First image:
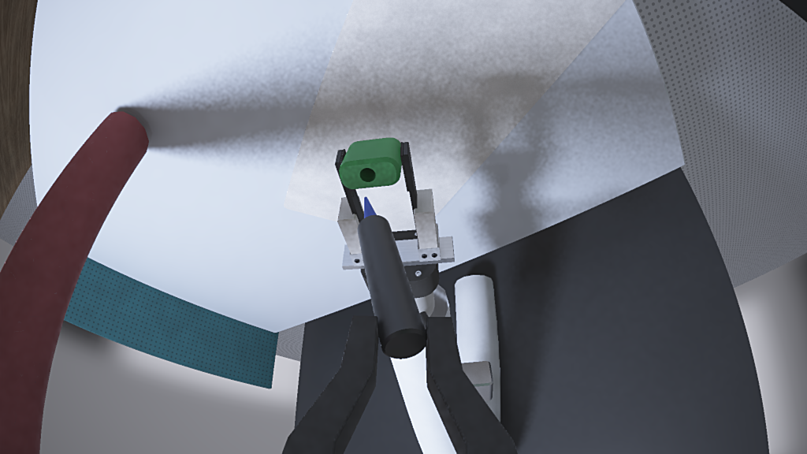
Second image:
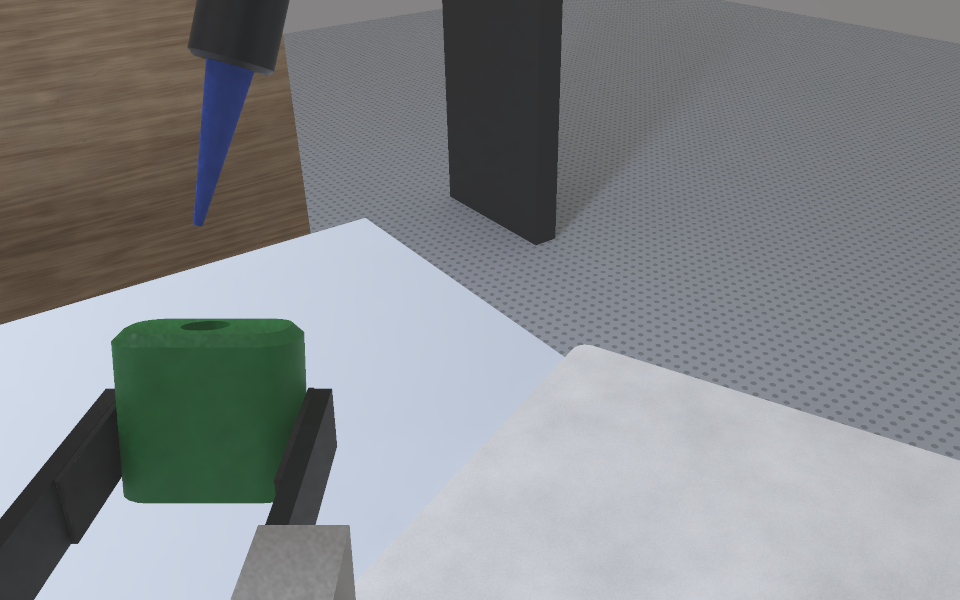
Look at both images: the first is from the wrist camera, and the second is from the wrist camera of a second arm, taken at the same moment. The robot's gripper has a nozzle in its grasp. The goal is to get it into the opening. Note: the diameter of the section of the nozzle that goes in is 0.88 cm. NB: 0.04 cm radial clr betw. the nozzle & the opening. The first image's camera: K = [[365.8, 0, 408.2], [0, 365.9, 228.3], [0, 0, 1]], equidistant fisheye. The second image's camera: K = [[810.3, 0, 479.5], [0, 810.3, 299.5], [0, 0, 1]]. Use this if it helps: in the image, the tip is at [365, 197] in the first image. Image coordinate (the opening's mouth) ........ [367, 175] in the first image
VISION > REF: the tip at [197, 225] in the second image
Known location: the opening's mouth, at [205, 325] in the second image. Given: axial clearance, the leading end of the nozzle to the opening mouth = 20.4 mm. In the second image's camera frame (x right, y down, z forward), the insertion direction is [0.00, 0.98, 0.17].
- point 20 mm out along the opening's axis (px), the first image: [362, 191]
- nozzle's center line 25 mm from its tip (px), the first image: [371, 221]
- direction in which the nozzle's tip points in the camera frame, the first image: [-0.22, -0.54, 0.81]
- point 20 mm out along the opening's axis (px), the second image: [199, 225]
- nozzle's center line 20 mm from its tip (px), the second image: [219, 121]
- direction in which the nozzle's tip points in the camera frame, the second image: [-0.25, 0.95, 0.16]
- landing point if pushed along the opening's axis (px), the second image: [204, 329]
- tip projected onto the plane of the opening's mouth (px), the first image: [370, 180]

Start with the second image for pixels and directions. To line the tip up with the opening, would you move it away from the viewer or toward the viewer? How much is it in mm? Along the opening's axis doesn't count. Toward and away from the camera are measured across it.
3.8 mm away

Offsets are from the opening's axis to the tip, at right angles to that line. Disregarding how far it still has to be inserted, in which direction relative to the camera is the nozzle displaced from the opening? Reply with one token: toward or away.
toward
